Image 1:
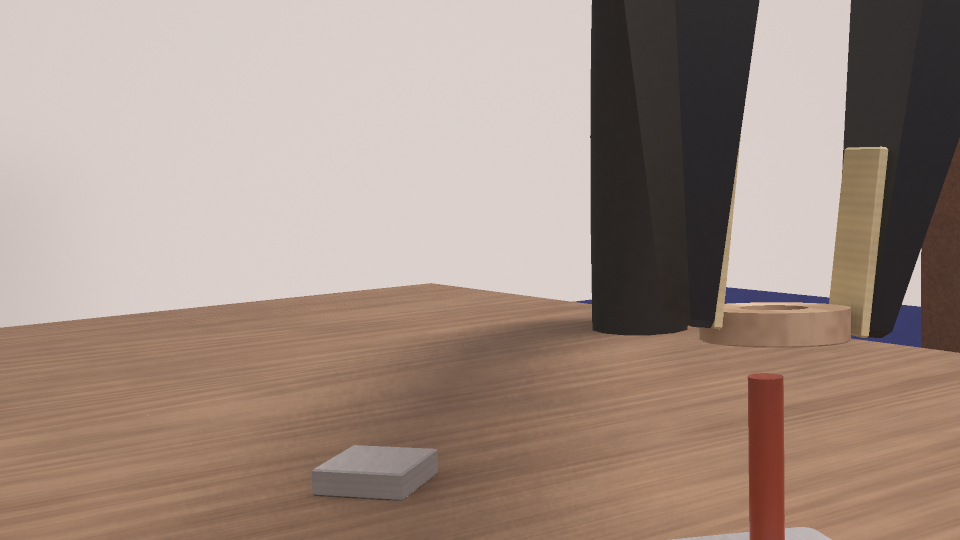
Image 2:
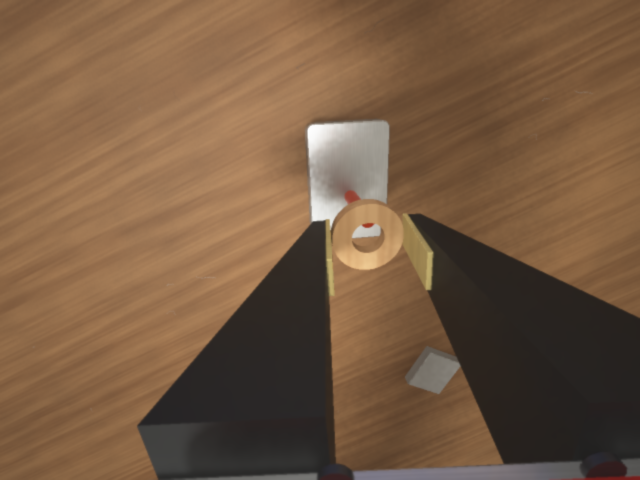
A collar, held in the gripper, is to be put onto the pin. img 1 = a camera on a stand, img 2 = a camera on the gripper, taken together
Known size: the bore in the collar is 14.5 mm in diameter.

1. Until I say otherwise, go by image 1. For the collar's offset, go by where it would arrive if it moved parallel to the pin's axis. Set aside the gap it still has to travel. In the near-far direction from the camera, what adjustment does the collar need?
Move it nearer the camera.
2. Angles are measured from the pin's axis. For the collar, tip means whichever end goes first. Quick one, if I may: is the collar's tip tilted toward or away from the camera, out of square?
Toward
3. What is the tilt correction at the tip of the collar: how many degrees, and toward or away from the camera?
3° away from the camera
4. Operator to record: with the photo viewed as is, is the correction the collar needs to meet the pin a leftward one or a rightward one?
Leftward
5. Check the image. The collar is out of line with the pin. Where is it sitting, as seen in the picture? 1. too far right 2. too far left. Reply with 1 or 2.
1
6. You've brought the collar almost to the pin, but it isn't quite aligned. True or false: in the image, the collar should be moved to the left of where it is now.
True
